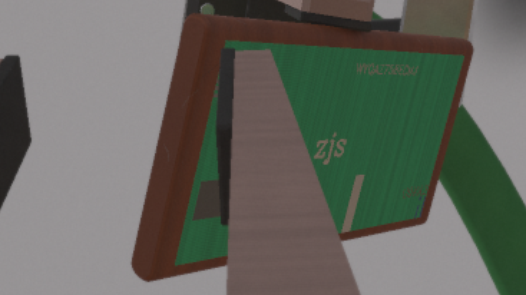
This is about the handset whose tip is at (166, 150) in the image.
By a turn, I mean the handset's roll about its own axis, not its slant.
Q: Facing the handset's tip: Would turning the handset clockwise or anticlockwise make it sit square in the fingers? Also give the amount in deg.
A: 5.2° anticlockwise
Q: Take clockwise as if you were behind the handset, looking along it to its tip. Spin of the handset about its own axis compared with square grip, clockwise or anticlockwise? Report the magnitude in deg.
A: 5.2° anticlockwise
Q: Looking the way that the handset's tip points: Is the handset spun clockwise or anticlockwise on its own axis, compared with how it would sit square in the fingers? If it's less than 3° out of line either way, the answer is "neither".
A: Anticlockwise
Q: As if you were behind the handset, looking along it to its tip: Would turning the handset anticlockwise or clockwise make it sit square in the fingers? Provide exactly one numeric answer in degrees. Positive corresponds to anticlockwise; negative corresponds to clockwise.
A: -5.2
